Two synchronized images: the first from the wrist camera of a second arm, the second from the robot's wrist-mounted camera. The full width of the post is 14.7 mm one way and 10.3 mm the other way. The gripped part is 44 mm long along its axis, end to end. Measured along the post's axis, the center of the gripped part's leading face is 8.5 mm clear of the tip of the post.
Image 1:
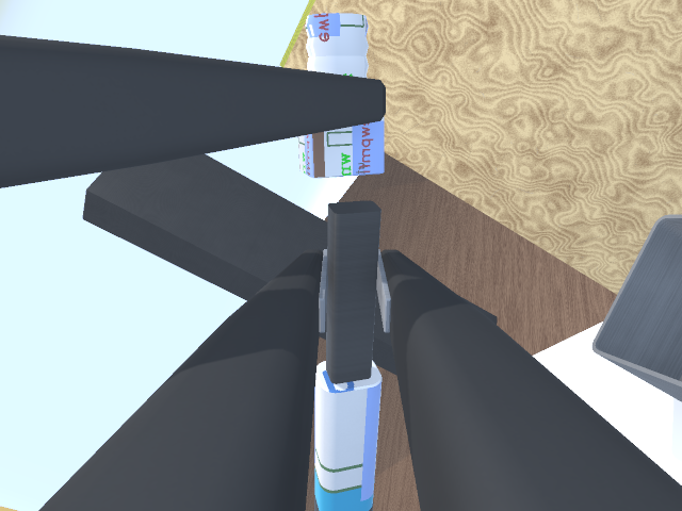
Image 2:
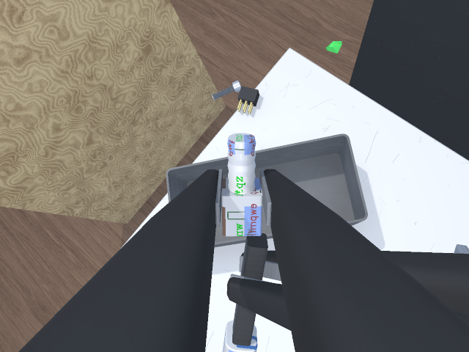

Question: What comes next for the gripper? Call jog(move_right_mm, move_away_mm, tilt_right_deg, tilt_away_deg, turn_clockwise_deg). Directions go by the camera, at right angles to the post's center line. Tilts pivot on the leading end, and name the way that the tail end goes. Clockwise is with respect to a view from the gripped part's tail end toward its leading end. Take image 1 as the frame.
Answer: jog(4.5, -8.2, 3, -7, 1)

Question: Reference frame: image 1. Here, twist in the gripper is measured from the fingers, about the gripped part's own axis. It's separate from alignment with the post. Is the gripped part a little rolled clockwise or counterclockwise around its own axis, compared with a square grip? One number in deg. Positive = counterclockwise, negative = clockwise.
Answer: 0
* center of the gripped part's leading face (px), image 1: [340, 172]
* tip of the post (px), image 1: [354, 207]
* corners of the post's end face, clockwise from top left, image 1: [326, 203], [371, 200], [383, 210], [335, 214]
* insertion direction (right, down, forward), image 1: [-0.02, 0.91, 0.42]
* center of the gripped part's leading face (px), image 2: [241, 224]
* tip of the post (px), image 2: [257, 239]
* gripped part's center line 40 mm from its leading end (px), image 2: [241, 145]
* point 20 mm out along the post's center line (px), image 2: [263, 203]
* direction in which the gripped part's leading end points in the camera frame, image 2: [0.01, 0.94, 0.35]
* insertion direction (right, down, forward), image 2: [-0.12, 0.93, 0.34]
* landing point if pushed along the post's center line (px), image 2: [239, 239]
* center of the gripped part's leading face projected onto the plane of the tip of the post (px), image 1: [340, 198]
